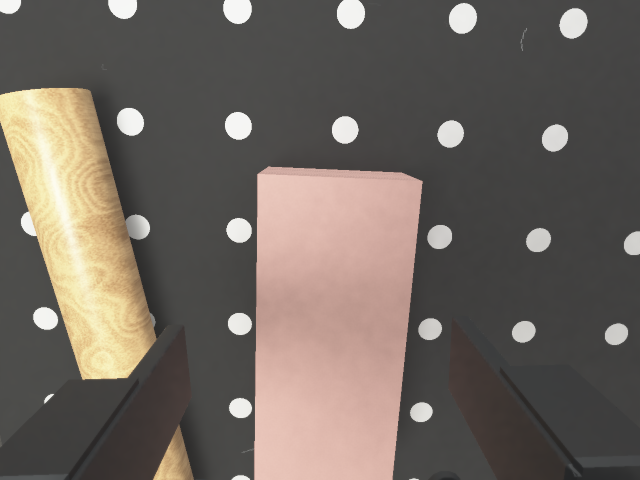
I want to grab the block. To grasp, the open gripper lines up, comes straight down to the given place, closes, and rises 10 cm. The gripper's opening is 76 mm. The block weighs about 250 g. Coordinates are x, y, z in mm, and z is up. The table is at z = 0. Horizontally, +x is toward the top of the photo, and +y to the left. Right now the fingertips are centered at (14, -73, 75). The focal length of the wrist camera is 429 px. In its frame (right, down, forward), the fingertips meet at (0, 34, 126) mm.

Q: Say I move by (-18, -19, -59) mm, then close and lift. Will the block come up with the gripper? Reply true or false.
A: false

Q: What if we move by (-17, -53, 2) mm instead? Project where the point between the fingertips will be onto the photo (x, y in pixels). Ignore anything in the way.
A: (497, 409)

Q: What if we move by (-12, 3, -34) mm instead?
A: (310, 339)
